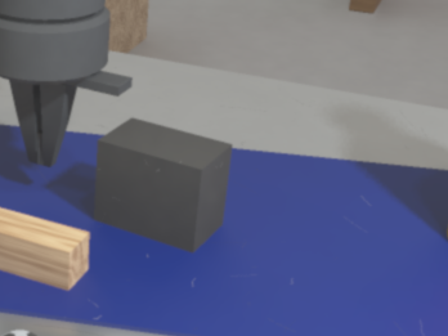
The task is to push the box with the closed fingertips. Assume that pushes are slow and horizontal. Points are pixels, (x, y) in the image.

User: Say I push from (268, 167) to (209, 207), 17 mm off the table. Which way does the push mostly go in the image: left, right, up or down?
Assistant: left

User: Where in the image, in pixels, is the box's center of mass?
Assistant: (161, 183)

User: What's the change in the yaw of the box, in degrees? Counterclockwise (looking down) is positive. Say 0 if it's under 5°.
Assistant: -26
